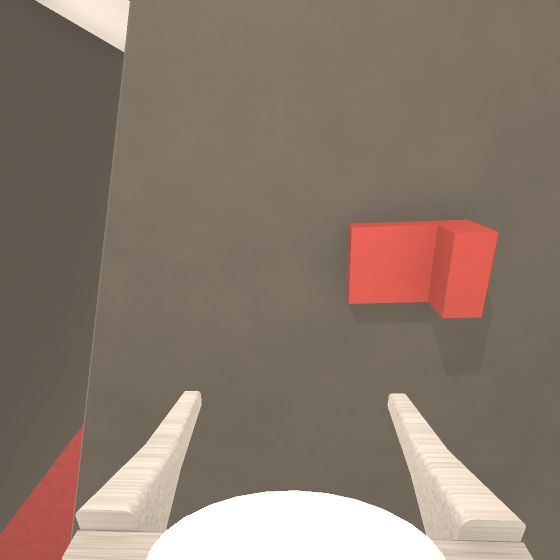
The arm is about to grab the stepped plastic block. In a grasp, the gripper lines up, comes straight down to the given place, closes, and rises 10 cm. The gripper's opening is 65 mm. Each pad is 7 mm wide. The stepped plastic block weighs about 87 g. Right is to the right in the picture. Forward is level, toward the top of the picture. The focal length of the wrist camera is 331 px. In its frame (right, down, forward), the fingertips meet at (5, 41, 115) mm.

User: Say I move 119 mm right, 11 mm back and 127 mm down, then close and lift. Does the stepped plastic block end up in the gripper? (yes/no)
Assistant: yes

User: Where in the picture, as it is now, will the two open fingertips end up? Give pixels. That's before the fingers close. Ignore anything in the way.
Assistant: (414, 289) and (508, 289)

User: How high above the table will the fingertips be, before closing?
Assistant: 17 mm
